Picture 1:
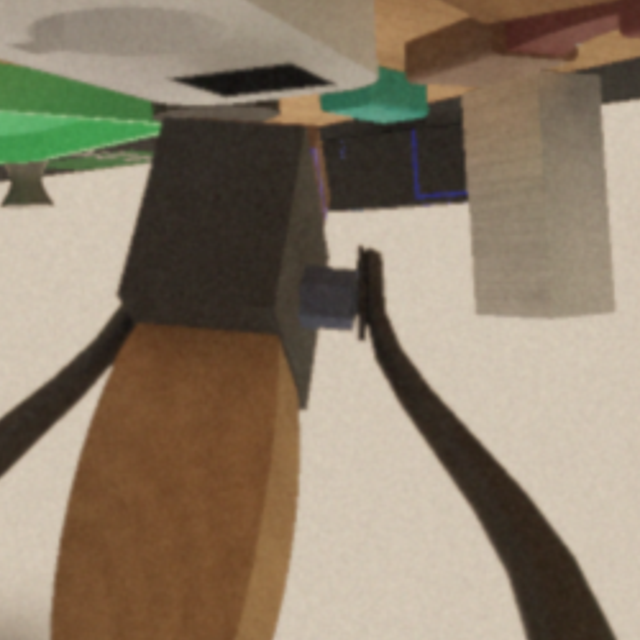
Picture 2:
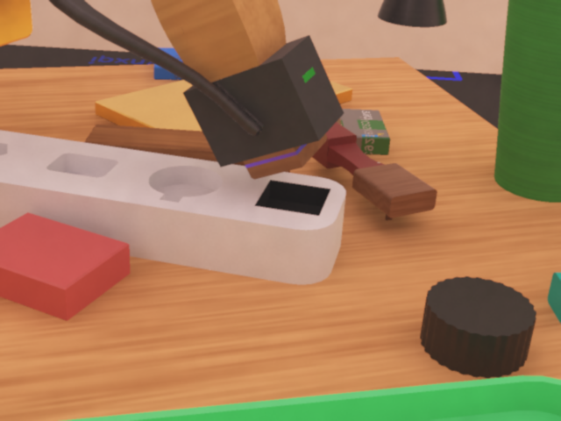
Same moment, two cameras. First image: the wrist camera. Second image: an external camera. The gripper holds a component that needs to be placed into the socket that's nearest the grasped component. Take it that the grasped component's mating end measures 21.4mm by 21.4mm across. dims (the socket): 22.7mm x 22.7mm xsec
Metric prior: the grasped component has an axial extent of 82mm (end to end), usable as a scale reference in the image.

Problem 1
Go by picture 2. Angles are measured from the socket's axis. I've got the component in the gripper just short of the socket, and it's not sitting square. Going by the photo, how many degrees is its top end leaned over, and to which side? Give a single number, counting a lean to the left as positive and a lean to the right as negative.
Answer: 28°

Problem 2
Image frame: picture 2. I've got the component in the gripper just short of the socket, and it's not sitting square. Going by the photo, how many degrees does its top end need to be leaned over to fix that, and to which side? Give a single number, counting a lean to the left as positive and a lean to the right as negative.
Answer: -28°

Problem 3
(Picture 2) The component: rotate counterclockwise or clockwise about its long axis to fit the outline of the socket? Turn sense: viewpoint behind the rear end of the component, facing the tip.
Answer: counterclockwise

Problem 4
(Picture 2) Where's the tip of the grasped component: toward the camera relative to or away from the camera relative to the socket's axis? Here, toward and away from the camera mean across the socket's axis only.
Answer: away

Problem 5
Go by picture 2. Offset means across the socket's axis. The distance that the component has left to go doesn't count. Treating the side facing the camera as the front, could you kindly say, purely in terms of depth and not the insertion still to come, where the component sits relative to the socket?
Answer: Behind it

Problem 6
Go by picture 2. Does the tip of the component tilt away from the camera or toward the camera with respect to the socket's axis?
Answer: toward

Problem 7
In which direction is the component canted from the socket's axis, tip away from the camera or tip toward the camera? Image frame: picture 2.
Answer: toward

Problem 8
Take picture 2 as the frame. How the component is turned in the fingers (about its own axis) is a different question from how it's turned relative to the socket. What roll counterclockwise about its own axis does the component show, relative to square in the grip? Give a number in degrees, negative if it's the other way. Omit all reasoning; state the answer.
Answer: 5

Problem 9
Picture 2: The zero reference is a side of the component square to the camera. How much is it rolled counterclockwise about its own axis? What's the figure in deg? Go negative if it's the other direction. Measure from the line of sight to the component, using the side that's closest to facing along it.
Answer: -35
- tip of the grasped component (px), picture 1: (262, 155)
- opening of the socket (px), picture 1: (255, 81)
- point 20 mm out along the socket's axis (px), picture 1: (260, 197)
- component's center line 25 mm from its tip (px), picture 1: (236, 289)
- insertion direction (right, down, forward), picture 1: [-0.05, -1.00, 0.06]
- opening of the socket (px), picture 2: (293, 197)
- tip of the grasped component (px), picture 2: (290, 159)
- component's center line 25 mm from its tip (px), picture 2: (260, 95)
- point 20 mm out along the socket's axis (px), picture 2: (297, 144)
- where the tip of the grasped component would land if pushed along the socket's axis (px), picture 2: (288, 194)
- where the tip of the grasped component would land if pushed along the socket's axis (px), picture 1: (259, 78)
